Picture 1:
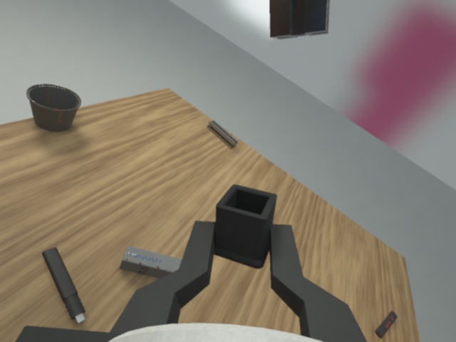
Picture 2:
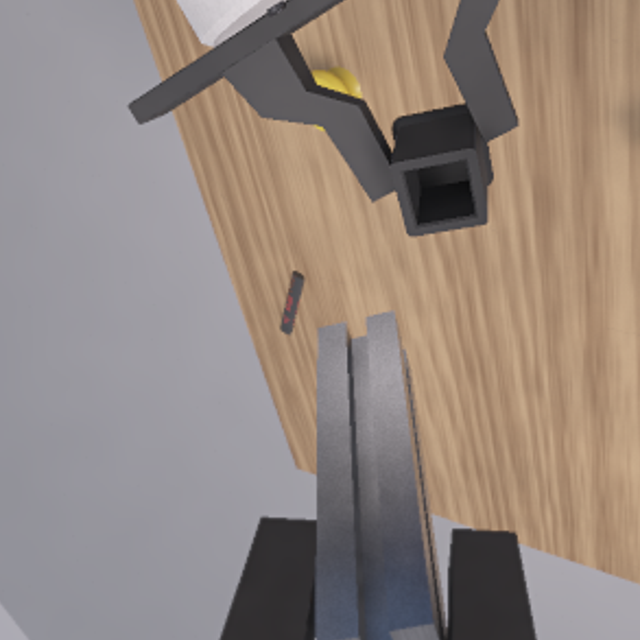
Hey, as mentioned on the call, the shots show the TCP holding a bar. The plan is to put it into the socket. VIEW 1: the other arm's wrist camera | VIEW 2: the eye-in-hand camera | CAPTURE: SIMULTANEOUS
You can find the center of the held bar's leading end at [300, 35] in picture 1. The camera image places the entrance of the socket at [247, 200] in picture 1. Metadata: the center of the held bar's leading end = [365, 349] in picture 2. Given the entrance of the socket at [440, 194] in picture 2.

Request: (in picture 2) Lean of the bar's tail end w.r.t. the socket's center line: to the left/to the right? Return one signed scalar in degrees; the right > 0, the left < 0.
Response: +8
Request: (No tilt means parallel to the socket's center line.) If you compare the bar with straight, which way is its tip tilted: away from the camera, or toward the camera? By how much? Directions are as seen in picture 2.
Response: Away from the camera, 3 degrees
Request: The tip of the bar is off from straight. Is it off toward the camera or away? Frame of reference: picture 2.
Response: away
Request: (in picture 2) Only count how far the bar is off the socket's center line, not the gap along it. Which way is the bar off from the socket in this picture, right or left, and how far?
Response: Left, 12.1 mm
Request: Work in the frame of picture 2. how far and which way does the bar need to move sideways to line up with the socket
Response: 12.1 mm right
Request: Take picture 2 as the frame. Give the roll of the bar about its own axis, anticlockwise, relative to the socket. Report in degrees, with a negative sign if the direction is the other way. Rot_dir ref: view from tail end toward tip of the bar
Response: 0
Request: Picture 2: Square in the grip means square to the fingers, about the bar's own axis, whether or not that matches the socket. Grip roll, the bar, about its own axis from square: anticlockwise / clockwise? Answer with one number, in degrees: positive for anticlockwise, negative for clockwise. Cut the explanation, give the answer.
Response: +14
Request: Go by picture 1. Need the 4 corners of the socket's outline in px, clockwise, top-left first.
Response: [237, 188], [269, 195], [260, 214], [224, 204]
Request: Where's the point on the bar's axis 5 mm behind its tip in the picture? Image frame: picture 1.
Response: [300, 16]
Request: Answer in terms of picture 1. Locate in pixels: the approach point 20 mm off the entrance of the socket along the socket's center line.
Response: [252, 156]
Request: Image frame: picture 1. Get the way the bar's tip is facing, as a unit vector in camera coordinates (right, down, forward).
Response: [0.08, 0.92, 0.38]
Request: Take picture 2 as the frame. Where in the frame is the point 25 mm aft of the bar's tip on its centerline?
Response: [371, 438]
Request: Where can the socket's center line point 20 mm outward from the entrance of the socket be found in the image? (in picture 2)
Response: [436, 236]
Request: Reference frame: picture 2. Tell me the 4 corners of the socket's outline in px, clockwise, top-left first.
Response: [403, 172], [465, 161], [475, 215], [416, 226]
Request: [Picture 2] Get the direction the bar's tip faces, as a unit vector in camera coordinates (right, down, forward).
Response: [-0.03, -0.63, 0.78]
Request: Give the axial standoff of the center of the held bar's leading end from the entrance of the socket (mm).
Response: 63.1
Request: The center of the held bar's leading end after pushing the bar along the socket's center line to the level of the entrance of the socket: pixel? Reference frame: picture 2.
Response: [392, 191]
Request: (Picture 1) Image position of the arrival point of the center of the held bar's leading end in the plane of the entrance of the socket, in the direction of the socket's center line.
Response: [272, 210]
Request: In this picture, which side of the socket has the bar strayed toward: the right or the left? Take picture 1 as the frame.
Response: It has strayed toward the right.
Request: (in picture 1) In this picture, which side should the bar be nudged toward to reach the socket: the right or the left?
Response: It should be nudged toward the left.
